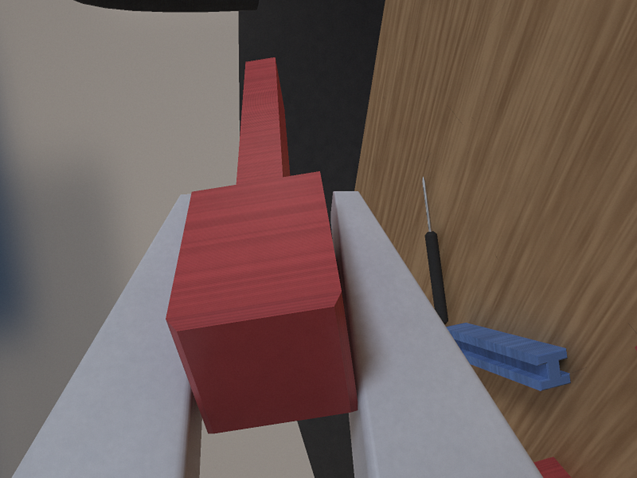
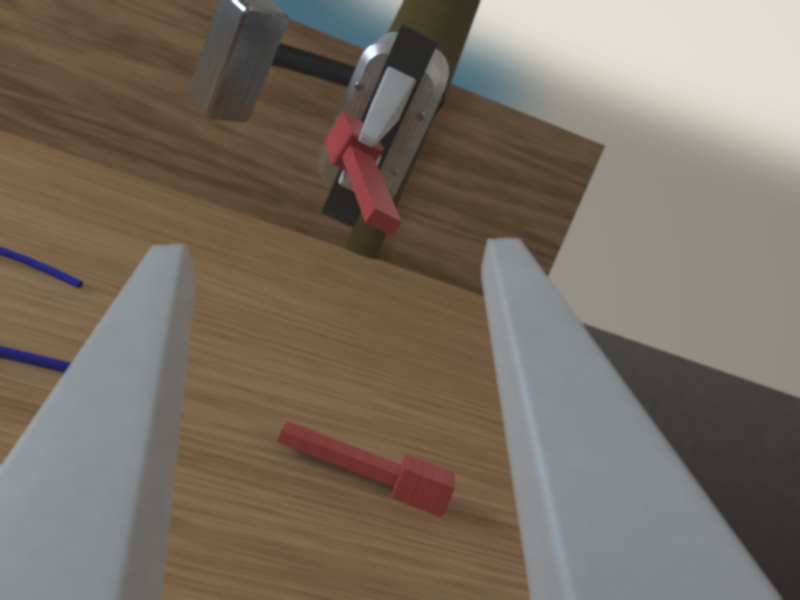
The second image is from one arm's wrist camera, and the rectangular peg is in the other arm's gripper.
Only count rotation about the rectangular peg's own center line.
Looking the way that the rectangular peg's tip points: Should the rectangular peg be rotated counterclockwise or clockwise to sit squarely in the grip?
Clockwise

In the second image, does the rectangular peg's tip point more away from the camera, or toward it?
Toward

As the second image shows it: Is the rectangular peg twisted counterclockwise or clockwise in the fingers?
Clockwise
